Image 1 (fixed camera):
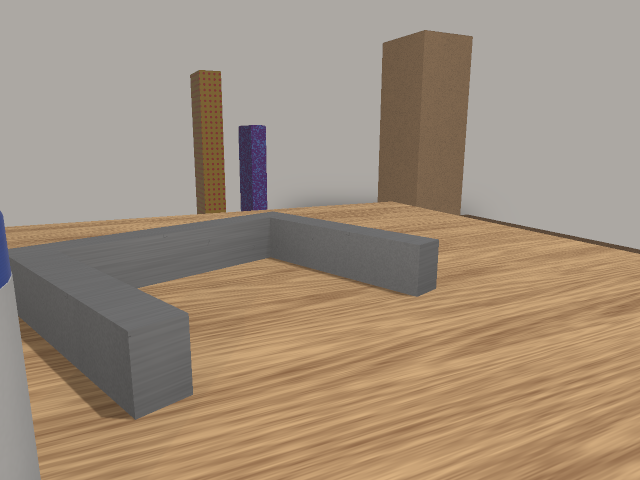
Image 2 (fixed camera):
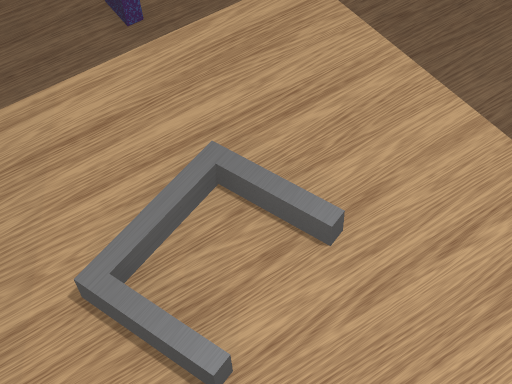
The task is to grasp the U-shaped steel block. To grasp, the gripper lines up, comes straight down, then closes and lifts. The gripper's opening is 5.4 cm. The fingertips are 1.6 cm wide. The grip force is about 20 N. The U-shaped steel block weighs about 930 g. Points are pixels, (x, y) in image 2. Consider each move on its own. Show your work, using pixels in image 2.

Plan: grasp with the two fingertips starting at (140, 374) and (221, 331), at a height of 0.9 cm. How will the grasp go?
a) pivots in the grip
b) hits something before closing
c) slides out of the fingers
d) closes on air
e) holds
Way in: clear.
The fingers overlap it by 1.4 cm from their tips.
Width at the pads: 2.4 cm
Once gripped, the pads press on it about 20° from head-on.
Weight: about 930 g
Center of mass: (195, 242), 7.6 cm horizontally from the middle of where it's gripped
That's more twist than the pads can resist.
Answer: a

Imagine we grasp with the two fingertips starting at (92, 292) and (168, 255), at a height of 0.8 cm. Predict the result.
Way in: a finger hits the U-shaped steel block at (91, 291).
Answer: A finger hits the U-shaped steel block on the way in.
